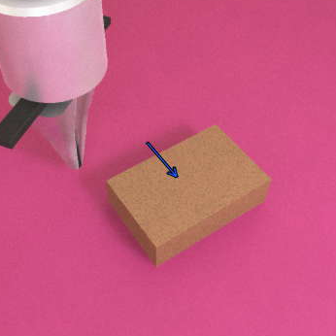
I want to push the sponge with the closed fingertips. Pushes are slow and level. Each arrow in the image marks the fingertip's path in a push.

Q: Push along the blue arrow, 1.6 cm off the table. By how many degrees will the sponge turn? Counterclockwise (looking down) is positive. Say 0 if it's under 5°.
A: 0
